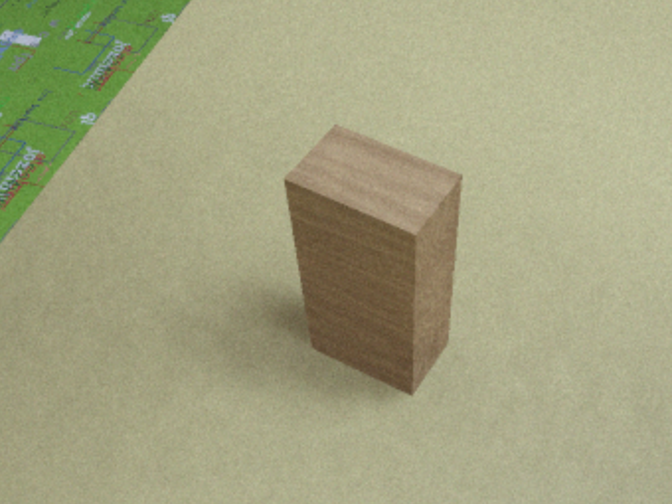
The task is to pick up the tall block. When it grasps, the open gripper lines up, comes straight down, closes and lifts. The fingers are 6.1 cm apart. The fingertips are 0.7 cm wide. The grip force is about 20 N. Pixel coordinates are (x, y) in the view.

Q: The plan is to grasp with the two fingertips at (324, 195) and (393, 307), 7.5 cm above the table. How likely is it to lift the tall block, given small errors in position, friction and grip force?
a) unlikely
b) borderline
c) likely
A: a
